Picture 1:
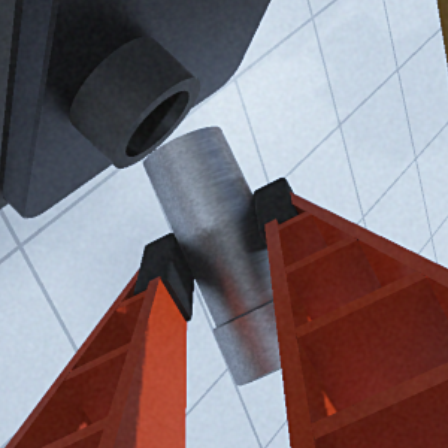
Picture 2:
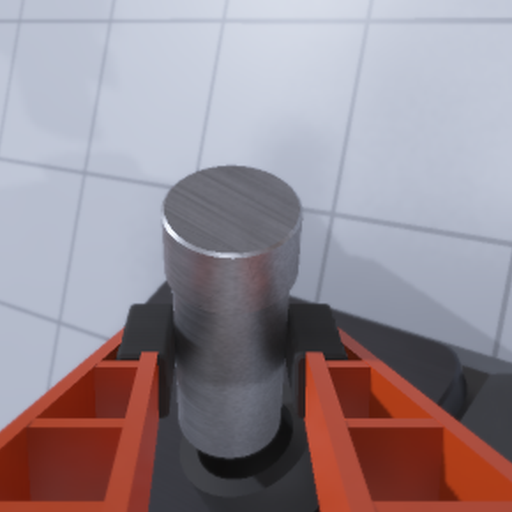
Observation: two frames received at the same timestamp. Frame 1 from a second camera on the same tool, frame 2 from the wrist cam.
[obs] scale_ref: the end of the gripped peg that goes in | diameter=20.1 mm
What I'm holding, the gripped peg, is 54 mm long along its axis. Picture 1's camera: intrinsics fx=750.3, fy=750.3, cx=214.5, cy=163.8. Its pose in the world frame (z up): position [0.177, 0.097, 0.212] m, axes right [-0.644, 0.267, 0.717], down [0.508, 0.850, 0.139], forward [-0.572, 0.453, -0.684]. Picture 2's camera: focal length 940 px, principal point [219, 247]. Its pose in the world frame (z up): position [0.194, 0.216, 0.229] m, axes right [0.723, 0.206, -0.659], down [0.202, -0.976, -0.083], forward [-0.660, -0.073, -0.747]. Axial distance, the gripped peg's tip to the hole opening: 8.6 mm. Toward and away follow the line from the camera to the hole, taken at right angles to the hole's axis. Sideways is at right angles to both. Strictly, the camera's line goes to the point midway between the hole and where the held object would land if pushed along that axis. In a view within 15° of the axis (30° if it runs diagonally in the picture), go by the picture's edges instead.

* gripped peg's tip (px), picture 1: [182, 147]
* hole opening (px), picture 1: [158, 124]
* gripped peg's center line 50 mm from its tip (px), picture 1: [276, 347]
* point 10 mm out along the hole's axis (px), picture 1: [187, 152]
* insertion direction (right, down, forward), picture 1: [-0.71, -0.67, 0.21]
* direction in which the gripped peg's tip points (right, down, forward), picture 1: [-0.42, -0.88, 0.21]
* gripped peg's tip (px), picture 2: [229, 415]
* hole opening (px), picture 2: [244, 435]
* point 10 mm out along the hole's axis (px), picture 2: [227, 405]
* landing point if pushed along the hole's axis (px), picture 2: [244, 440]
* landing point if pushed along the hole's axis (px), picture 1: [156, 123]
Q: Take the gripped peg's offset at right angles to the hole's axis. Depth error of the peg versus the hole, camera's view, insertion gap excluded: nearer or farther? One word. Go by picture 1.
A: nearer
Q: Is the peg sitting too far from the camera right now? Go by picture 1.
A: No
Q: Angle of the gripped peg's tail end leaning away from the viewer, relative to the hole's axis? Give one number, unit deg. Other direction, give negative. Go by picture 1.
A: -1
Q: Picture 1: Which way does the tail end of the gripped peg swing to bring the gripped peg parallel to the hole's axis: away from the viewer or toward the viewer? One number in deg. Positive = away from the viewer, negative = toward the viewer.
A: 1
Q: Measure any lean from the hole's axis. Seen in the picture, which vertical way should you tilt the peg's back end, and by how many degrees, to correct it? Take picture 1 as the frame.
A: Up, 21°
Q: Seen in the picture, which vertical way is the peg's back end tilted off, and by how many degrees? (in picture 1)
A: Down, 21°
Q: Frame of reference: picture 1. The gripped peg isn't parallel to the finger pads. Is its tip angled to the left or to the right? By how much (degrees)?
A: 0°
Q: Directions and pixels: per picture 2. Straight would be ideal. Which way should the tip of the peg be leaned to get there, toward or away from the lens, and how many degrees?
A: Toward the lens, 11°
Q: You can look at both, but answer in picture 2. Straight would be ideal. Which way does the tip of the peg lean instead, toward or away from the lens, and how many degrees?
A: Away from the lens, 11°
